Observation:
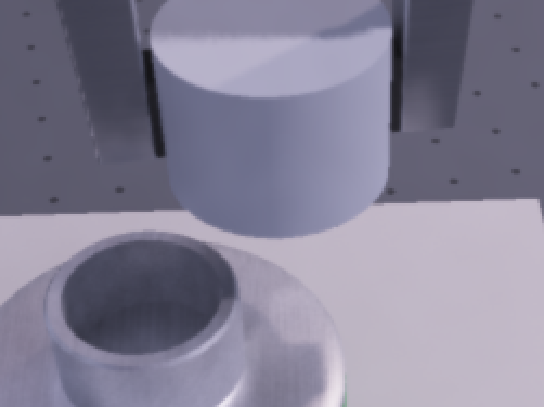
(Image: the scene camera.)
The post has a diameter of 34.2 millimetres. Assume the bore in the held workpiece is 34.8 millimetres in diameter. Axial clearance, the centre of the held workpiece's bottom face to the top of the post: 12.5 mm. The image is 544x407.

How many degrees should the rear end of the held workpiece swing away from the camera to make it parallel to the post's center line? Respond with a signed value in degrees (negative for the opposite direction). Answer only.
-3.0
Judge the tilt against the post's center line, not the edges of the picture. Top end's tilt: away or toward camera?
away
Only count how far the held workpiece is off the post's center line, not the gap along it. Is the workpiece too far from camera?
Yes
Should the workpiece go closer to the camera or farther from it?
Closer
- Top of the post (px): (141, 295)
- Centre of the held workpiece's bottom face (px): (278, 168)
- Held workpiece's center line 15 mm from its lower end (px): (274, 95)
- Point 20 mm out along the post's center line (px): (126, 208)
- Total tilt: 3.0 deg
